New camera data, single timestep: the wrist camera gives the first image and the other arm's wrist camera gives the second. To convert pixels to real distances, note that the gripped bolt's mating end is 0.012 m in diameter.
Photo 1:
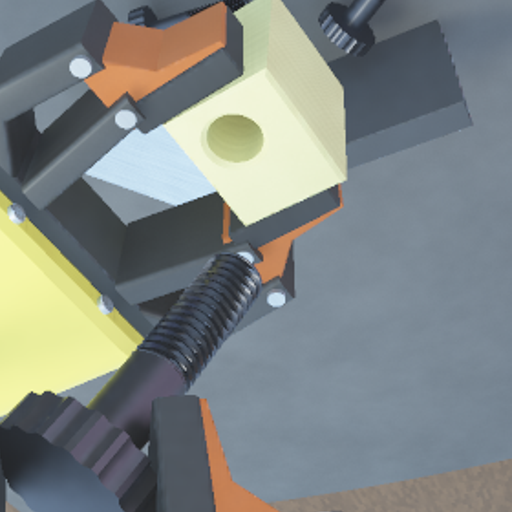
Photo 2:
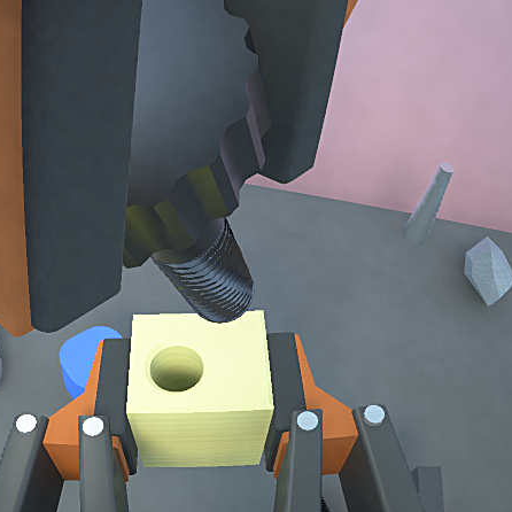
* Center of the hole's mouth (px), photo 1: (234, 141)
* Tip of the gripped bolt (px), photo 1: (236, 274)
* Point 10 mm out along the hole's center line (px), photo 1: (230, 169)
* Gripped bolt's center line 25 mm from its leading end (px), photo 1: (168, 361)
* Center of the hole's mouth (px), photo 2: (176, 365)
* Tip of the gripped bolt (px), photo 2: (222, 293)
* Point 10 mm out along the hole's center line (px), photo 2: (174, 342)
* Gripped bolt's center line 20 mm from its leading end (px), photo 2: (196, 249)
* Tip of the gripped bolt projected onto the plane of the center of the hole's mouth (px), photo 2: (220, 374)
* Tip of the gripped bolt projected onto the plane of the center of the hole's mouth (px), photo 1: (249, 178)
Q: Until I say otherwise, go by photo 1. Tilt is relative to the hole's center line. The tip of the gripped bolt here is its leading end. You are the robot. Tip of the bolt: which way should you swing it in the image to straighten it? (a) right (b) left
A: b
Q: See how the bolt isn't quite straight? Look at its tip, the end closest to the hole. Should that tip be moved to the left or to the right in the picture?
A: Left
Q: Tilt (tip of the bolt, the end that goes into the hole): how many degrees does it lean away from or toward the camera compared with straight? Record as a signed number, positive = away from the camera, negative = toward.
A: -1.7°
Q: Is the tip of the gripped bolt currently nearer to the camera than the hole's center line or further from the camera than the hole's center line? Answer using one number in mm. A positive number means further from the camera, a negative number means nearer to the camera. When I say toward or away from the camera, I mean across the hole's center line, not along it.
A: 9
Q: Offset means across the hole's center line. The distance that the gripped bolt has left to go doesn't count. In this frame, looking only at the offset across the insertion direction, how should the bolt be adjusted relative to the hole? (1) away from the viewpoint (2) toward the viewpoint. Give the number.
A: 2
